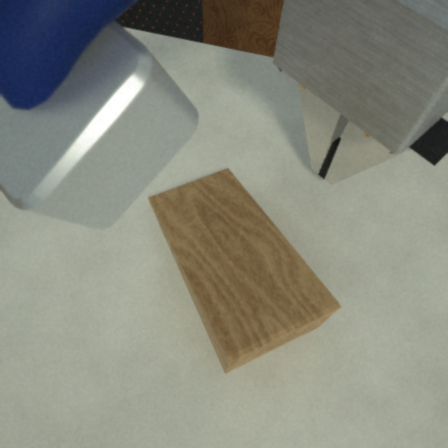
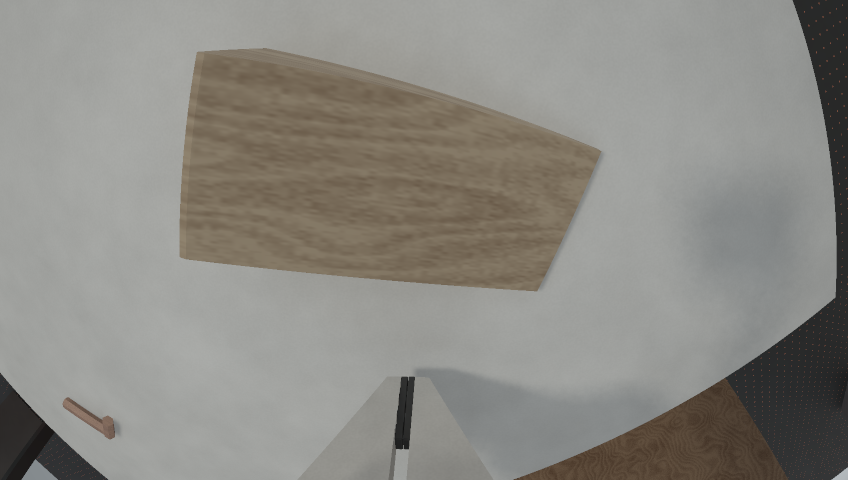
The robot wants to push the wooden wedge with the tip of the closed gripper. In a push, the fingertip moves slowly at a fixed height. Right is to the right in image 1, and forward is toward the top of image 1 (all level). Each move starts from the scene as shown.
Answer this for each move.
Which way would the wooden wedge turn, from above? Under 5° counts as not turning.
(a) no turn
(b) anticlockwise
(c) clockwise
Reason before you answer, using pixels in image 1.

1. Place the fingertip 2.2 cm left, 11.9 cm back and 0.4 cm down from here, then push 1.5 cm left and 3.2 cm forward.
Center of mass: (240, 274)
Path: (303, 404) to (265, 330)
The line of the push goes through the center of mass.
That leaves almost no lever to turn it.
Answer: a

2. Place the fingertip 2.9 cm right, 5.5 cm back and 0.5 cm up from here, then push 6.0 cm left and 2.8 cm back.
Center of mass: (240, 274)
Path: (398, 262) to (281, 318)
Looking along the push, its line passes 2.7 cm left of the center of mass.
Pushing on the left turns it clockwise.
Answer: c
